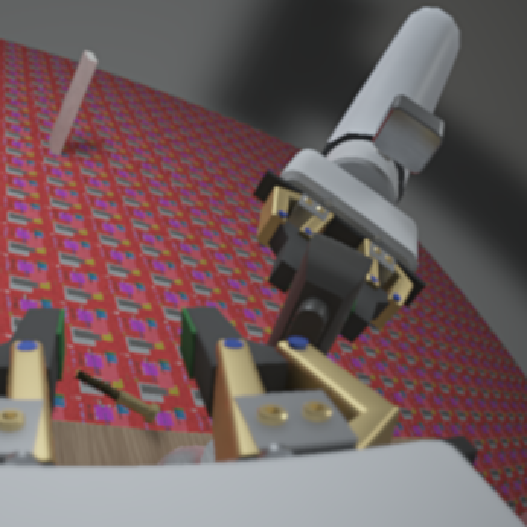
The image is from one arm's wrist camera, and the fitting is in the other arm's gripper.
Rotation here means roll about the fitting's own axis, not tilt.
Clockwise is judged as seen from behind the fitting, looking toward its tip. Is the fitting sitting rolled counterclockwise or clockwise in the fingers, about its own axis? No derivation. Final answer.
Clockwise
